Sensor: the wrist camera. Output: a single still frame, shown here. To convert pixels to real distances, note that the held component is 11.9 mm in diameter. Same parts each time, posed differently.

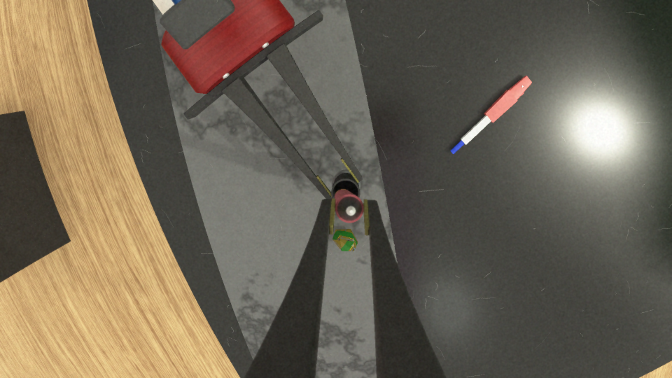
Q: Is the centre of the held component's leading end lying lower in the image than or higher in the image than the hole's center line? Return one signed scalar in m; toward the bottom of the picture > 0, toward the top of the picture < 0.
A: 0.0010
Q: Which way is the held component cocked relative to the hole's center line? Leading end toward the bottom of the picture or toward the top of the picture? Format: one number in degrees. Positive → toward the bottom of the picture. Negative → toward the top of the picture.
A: 7
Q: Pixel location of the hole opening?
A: [345, 193]

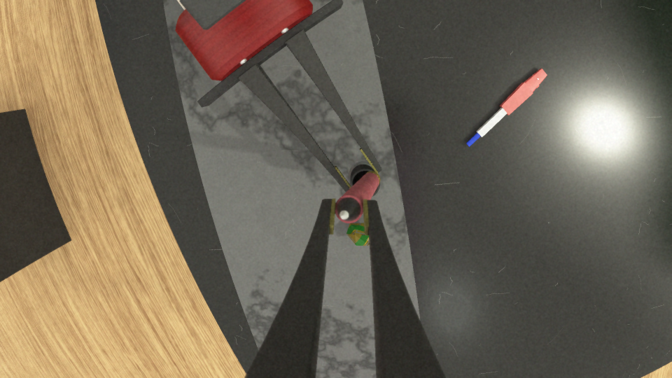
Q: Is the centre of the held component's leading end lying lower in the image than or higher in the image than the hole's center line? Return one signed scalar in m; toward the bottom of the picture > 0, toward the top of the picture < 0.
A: -0.0040
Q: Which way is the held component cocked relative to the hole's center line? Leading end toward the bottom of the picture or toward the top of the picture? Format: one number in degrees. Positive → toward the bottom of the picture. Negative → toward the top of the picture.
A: 0
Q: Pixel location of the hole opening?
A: [365, 183]

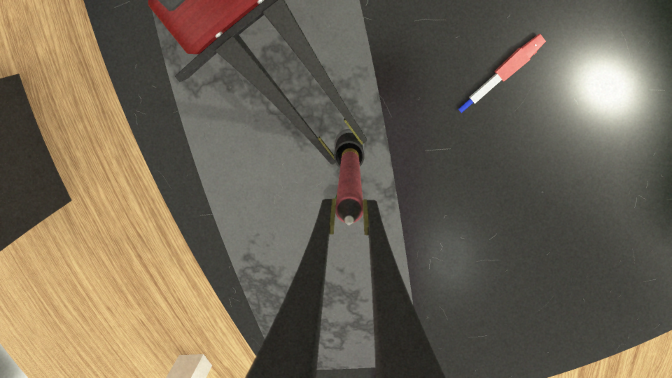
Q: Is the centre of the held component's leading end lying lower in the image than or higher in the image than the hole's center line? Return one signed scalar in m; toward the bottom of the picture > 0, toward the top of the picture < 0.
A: 0.0000
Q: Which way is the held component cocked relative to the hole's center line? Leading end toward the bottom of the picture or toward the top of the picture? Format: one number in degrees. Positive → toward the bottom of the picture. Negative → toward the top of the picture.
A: 0
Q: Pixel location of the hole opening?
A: [349, 156]

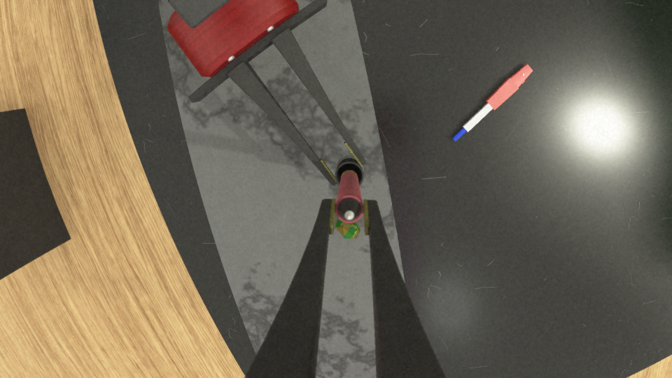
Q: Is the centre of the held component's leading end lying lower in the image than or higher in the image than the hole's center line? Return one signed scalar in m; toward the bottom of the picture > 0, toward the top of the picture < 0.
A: 0.0000
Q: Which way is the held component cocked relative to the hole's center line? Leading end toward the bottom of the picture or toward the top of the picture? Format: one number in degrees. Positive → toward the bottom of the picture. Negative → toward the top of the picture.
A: 0
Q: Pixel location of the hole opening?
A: [349, 176]

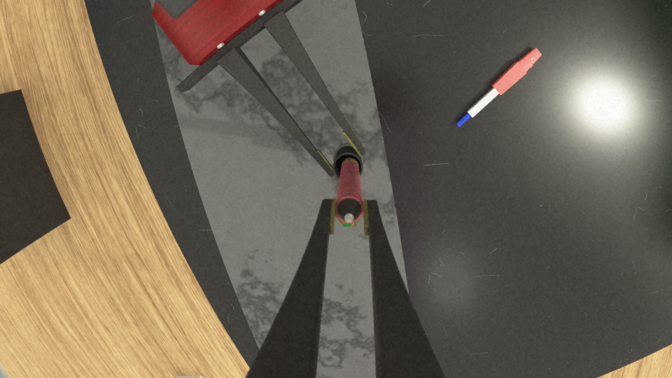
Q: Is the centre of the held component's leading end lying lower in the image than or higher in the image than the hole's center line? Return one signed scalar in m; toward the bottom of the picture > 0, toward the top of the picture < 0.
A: -0.0012
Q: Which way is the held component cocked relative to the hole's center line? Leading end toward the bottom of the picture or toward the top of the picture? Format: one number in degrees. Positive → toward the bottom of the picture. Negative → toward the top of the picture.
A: 0
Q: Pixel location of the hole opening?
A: [347, 167]

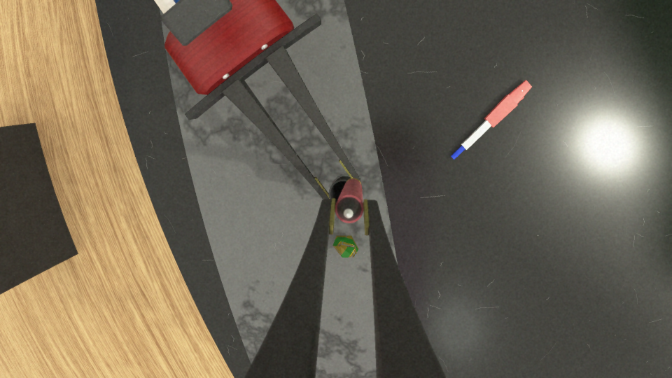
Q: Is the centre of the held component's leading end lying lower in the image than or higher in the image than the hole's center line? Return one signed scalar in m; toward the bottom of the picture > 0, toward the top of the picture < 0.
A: -0.0067
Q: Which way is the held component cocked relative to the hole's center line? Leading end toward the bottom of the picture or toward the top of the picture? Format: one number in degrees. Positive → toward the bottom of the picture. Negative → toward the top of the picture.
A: 0
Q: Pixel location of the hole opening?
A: [343, 193]

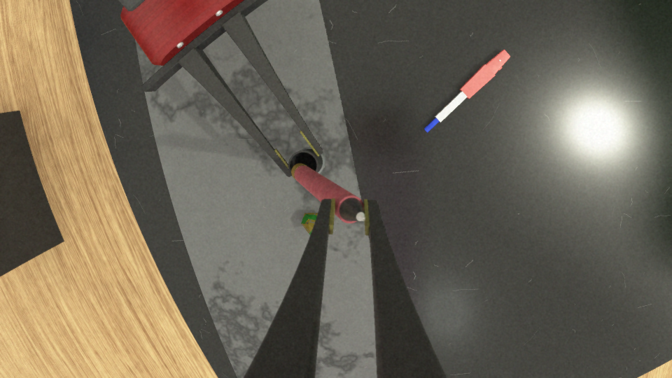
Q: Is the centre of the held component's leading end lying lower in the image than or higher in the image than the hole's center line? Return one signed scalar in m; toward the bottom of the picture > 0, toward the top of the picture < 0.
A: 0.0039
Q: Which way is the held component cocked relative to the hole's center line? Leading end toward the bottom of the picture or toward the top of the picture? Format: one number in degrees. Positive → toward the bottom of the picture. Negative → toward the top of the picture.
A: -4
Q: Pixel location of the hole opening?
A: [303, 165]

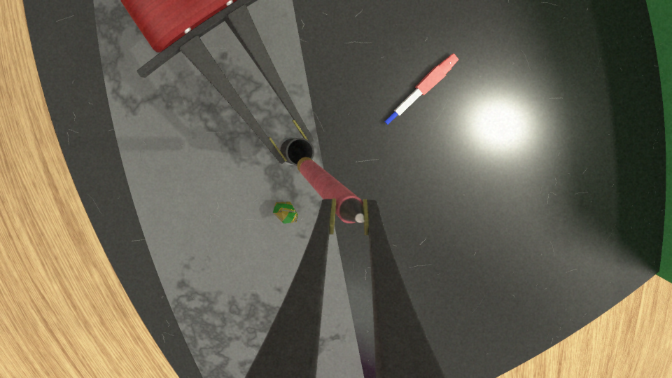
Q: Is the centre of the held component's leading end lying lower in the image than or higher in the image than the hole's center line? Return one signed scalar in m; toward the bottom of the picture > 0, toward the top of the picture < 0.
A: 0.0089
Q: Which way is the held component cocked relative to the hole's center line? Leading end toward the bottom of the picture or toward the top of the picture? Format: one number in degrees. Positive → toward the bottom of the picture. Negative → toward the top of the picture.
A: -6
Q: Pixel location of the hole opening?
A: [300, 152]
